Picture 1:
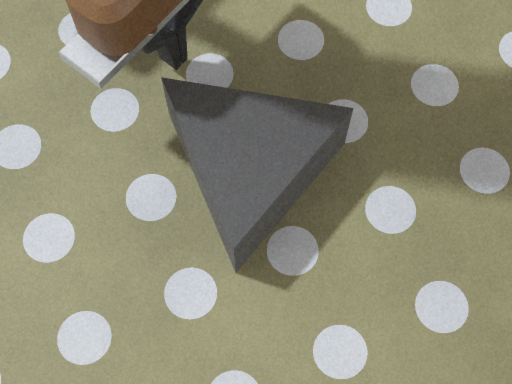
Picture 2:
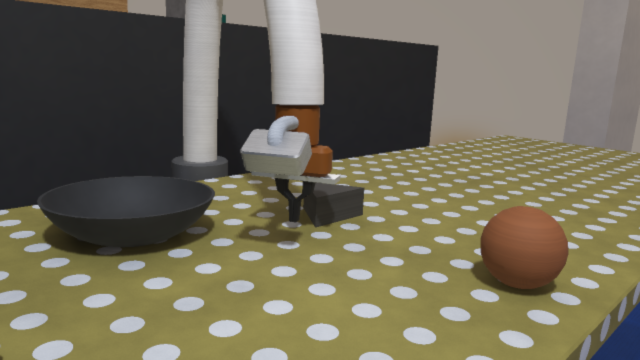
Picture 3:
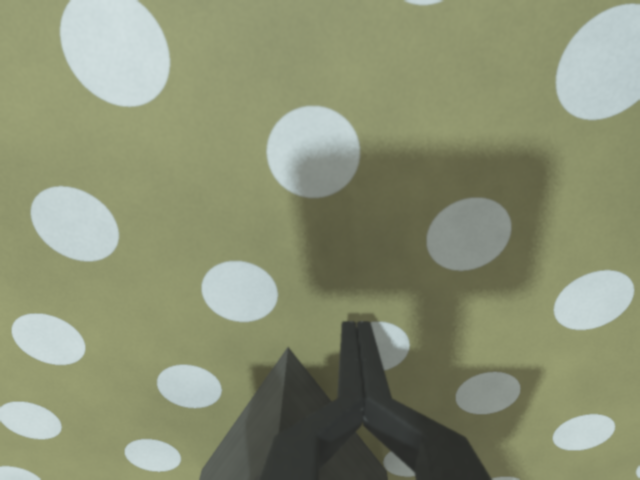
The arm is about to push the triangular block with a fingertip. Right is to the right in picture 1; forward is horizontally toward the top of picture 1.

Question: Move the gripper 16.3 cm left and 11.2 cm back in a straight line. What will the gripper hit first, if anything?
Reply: The ball
